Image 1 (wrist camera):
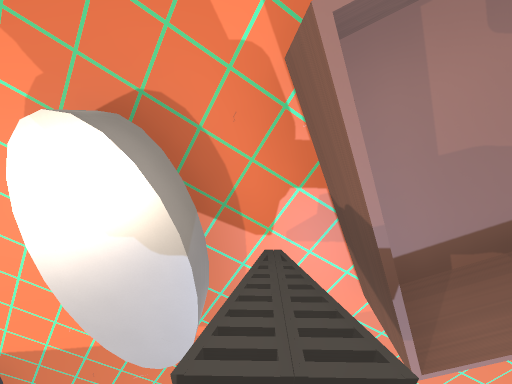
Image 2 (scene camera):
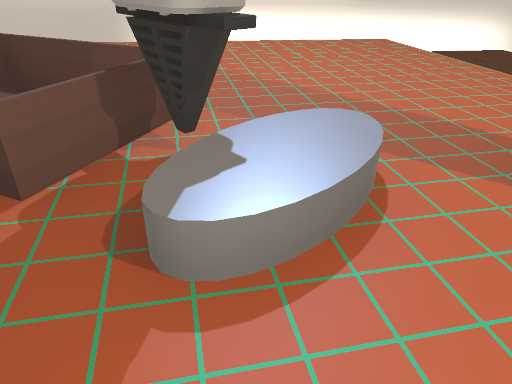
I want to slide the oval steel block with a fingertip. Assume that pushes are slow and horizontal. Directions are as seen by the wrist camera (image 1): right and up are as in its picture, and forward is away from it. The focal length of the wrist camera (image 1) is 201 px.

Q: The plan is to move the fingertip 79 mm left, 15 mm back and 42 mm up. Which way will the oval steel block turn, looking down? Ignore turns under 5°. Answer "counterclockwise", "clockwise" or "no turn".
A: counterclockwise
